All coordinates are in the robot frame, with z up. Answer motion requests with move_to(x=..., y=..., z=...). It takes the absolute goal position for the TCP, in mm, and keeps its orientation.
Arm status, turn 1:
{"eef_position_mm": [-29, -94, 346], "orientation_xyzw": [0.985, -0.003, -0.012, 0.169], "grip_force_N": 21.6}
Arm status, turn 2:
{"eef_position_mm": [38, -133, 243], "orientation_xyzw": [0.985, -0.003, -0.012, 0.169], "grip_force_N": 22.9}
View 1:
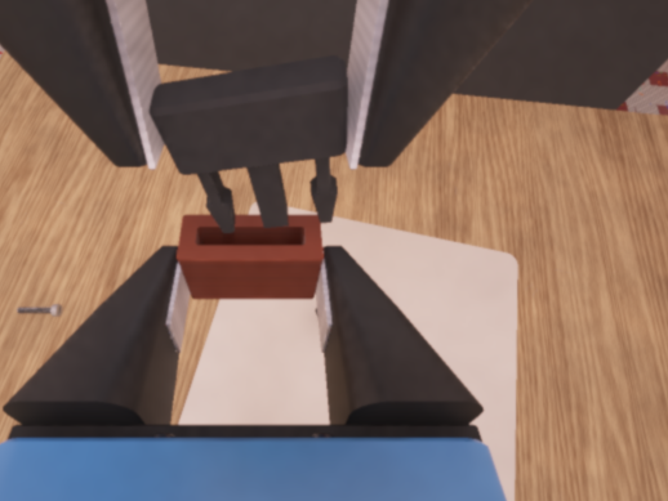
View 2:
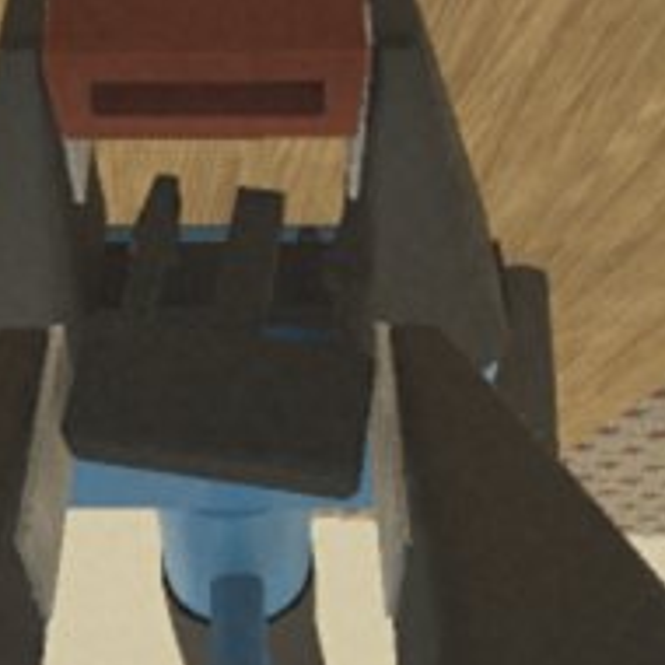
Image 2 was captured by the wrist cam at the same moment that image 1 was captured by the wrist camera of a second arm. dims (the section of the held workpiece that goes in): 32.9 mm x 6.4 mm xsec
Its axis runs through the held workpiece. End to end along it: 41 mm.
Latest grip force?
22.9 N

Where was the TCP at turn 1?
[-29, -94, 346]
